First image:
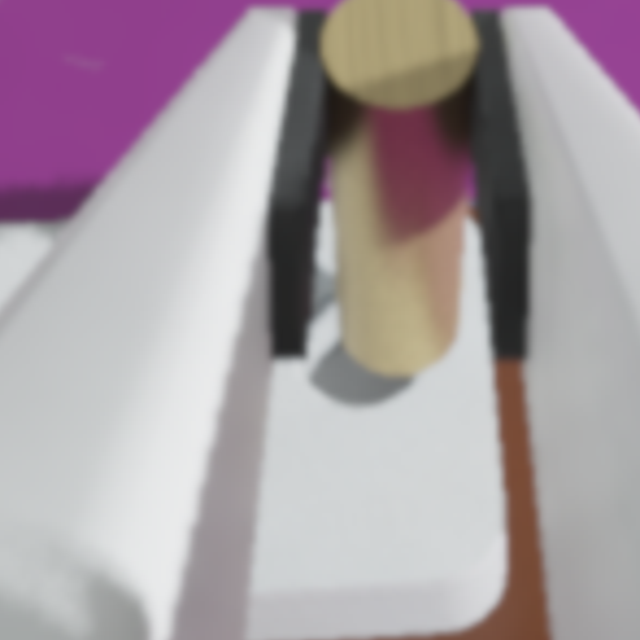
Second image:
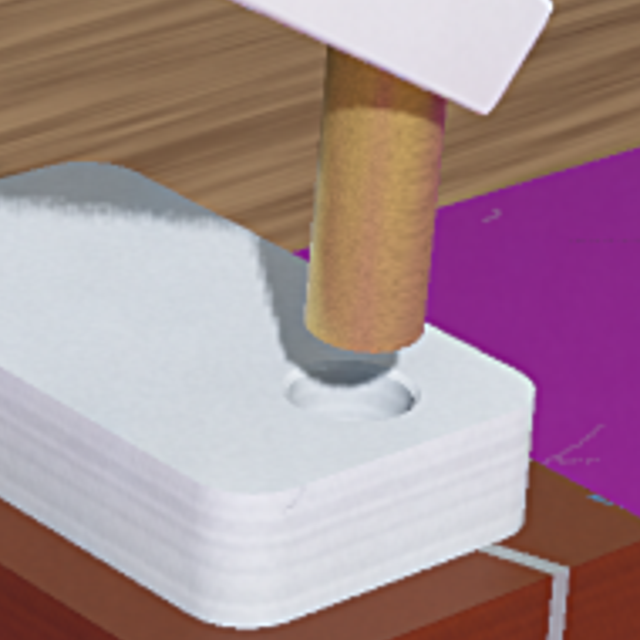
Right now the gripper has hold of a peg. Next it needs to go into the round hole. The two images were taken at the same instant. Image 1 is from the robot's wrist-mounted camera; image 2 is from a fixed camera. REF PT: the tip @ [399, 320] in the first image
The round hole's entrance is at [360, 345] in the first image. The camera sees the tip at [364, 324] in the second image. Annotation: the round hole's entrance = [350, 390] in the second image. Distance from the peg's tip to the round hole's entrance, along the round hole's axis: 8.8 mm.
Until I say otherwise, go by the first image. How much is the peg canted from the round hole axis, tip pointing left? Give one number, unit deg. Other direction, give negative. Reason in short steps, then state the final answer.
Tip at [399, 320]
30 mm back along its center line: [399, 122]
If it were straight, that would be at [375, 118]
The difference has a component of 22.8 px right
At about 13.77 px/mm, that's 22.8 / 13.77 = 1.7 mm
Its tail end leans asin(1.7 / 30) = 3° that way, so its tip points left
Answer: 3
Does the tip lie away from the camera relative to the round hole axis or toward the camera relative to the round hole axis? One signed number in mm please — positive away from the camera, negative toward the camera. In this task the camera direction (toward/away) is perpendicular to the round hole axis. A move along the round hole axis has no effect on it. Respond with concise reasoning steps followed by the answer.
The first image: tip at [399, 320], round hole at [360, 345]
The second image: tip at [364, 324], round hole at [350, 390]
Let g be the gap along the axis, d the offset away from the first image's camera, and s the offset to the right in the first image
s ≈ 3.7 mm
In the first image it looks 1.7 mm out along the axis: 0.48 g + 0.88 d - 0.02 s = 1.7
In the second image it looks 5.9 mm out along the axis: 0.9 g + 0.32 d - 0.29 s = 5.9
Solving: g = 8.7 mm, d = -2.7 mm
Answer: -2.7
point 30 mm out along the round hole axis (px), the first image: [331, 160]
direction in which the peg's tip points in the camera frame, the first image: [0.00, 0.57, 0.82]
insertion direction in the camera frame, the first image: [0.06, 0.58, 0.81]
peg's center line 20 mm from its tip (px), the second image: [383, 116]
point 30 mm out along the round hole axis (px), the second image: [369, 77]
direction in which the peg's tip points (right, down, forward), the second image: [-0.13, 0.82, 0.56]
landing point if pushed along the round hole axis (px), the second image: [358, 413]
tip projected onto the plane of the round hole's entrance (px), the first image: [404, 367]
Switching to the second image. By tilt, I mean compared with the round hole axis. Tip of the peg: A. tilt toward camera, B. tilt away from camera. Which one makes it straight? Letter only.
A
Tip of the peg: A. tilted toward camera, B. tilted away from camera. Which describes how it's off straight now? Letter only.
B
